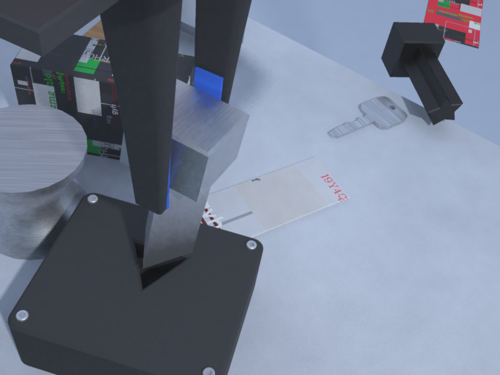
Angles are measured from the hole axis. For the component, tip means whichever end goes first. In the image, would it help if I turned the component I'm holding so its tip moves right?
Yes

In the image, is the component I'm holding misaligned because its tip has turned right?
No

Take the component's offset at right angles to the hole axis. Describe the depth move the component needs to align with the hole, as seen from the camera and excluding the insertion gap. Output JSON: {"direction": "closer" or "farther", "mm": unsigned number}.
{"direction": "closer", "mm": 1.8}

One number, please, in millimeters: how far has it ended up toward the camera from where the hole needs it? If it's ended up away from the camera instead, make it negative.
-1.8 mm

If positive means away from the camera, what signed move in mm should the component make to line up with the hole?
-1.8 mm

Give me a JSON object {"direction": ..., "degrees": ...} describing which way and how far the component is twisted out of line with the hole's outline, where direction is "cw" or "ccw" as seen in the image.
{"direction": "cw", "degrees": 12}

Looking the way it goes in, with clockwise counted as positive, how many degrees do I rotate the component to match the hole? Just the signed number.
-12

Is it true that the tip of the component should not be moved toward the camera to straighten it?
Yes

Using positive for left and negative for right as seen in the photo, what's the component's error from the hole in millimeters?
-1.9 mm

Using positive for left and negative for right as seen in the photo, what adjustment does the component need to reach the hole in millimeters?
+1.9 mm

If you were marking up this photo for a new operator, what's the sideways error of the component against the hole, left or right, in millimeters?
Right, 1.9 mm
